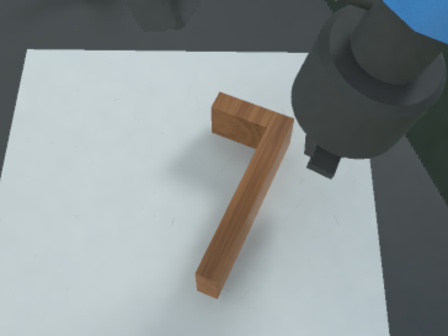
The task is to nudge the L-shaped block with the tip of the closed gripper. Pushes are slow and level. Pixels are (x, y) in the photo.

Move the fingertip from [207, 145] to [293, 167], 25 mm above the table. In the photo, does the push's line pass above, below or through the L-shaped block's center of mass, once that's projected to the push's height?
Above it

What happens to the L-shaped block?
It slides, and turns clockwise by about 20° (seen from above).
